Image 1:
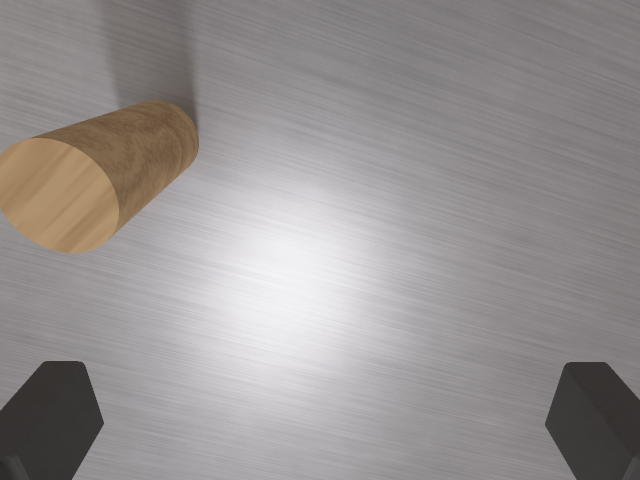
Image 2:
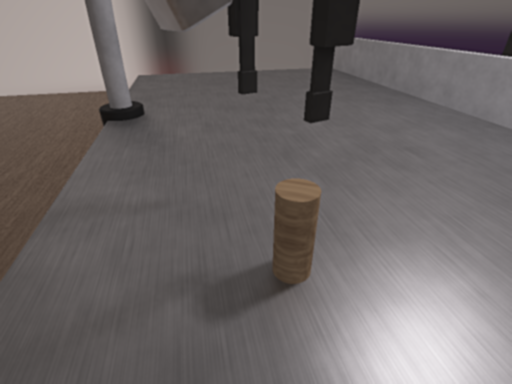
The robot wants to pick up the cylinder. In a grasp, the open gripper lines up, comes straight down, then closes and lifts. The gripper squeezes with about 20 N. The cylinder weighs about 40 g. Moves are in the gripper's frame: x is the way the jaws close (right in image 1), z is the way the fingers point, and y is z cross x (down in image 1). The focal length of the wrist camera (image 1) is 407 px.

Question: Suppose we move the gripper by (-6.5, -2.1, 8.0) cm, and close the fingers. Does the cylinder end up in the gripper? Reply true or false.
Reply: true

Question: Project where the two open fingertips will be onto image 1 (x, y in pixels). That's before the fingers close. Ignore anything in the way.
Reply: (15, 181) and (275, 180)

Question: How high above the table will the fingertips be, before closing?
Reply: 3.9 cm
